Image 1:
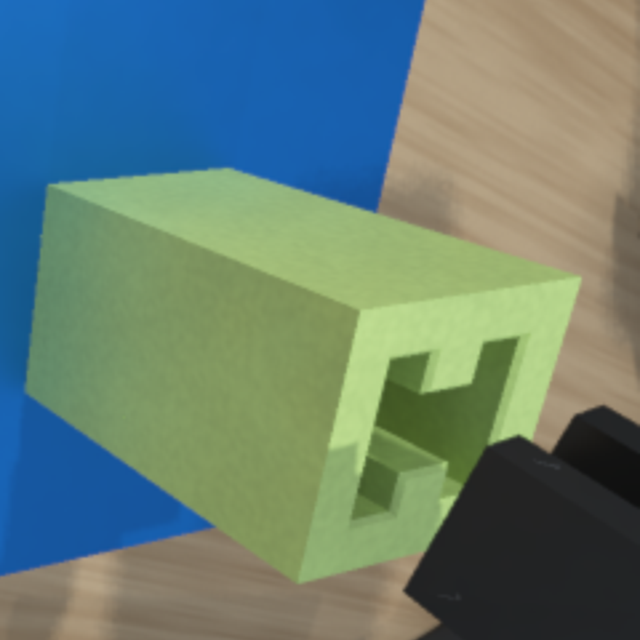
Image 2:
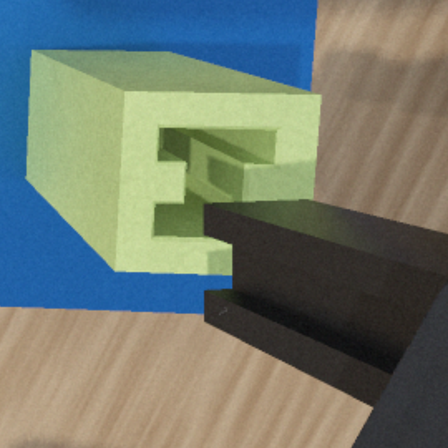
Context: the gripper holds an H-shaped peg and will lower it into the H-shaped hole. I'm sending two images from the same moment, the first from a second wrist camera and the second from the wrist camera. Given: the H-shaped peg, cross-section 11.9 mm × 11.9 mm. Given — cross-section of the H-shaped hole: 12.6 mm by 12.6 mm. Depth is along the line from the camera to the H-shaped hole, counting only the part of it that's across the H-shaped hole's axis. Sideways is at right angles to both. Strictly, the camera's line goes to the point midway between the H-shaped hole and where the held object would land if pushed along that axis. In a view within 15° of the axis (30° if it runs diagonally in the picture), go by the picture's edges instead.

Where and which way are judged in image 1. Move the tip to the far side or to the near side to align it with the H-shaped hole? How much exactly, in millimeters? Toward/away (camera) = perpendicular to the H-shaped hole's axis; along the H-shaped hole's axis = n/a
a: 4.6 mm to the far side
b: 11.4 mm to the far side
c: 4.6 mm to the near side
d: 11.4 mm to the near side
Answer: a

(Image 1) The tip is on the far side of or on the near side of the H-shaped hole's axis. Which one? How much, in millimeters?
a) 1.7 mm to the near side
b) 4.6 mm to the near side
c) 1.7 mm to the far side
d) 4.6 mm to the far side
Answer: b
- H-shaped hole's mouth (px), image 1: (438, 431)
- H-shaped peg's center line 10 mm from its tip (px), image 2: (346, 292)
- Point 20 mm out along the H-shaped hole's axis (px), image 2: (339, 255)
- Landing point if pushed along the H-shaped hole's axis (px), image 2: (211, 228)
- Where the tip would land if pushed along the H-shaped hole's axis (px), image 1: (386, 439)
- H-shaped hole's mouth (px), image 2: (216, 184)
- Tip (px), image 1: (501, 498)
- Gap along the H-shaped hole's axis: 8.8 mm
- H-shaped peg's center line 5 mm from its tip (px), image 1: (577, 550)

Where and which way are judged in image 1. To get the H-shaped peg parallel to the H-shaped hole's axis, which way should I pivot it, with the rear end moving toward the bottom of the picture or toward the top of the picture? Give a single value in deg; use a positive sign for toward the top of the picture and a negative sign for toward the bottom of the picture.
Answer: 8

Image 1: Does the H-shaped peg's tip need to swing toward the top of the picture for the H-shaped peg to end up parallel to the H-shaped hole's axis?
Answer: No

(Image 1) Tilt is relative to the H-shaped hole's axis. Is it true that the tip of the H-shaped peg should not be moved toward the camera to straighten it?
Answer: Yes

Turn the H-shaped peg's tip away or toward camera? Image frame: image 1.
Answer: away
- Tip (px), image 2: (256, 259)
